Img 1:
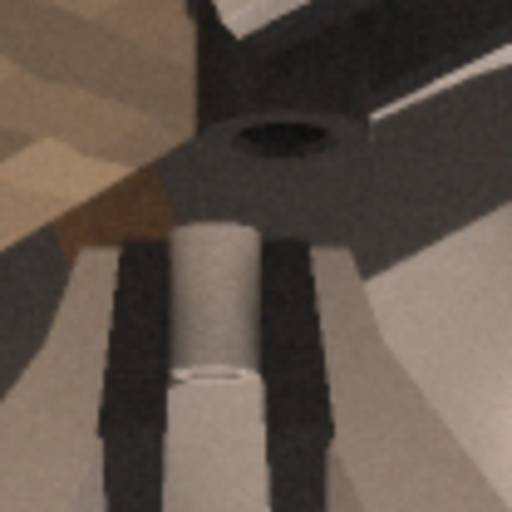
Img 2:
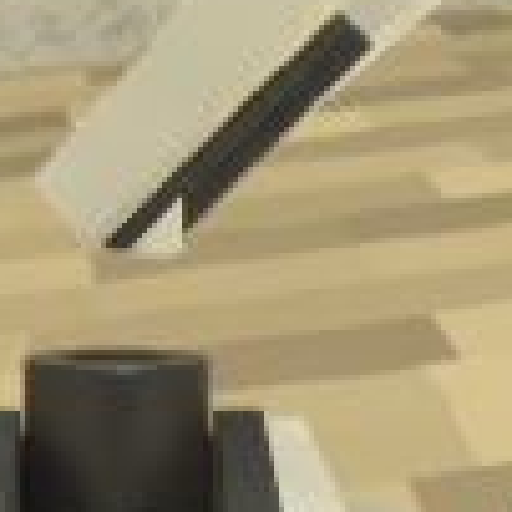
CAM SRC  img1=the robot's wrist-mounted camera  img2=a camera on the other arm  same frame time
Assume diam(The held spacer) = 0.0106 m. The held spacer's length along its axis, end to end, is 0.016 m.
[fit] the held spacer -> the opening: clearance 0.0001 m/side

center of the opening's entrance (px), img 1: (284, 140)
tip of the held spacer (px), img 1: (215, 234)
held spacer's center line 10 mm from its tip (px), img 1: (215, 320)
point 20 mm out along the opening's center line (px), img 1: (288, 307)
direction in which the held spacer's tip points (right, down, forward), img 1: [0.01, -0.90, 0.44]
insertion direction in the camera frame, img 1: [0.01, -0.89, 0.45]
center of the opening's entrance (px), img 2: (116, 356)
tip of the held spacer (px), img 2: (138, 254)
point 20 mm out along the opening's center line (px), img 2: (116, 182)
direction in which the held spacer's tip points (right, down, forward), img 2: [0.01, 1.00, -0.09]
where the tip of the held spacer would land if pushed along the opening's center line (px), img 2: (138, 349)
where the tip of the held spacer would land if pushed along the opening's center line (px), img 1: (214, 142)
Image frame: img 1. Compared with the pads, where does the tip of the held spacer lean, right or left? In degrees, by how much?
0°
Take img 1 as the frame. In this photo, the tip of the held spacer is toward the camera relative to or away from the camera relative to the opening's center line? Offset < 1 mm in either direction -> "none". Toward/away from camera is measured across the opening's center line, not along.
none
